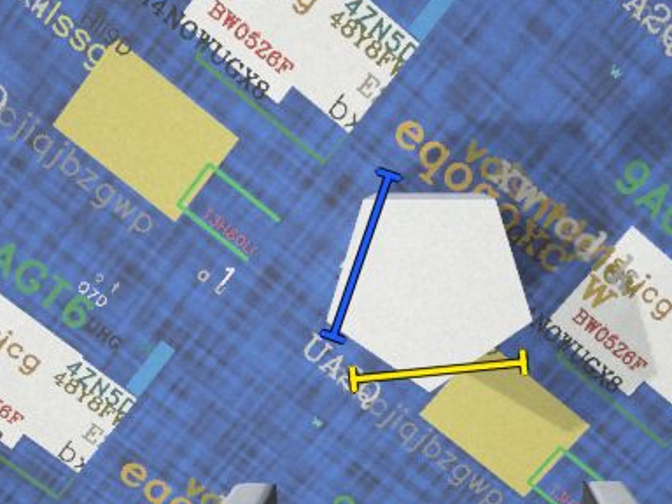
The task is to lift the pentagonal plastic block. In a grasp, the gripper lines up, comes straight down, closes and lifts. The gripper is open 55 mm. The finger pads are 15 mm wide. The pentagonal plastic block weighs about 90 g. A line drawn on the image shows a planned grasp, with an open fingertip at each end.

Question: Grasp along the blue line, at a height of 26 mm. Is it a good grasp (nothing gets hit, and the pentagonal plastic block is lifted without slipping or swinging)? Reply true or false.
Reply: true
